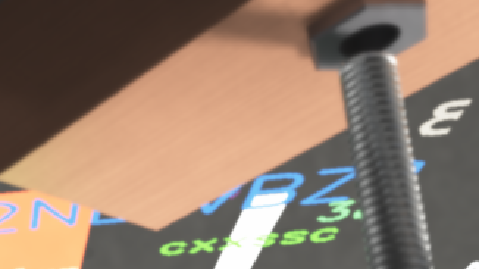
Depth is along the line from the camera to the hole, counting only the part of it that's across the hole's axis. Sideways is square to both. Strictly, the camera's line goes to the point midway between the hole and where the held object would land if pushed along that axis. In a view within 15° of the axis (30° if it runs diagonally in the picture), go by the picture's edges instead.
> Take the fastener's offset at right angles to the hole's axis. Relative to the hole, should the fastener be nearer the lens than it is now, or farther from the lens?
Nearer

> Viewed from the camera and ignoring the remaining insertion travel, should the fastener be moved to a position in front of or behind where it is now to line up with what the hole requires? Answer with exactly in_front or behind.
in_front

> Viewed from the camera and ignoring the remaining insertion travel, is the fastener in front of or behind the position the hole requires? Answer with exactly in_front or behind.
behind

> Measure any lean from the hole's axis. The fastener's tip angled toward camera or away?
away

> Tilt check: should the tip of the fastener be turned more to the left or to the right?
left

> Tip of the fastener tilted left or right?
Right

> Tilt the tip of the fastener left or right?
Left

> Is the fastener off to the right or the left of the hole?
It's off to the left.

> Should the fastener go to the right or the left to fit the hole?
It should go to the right.
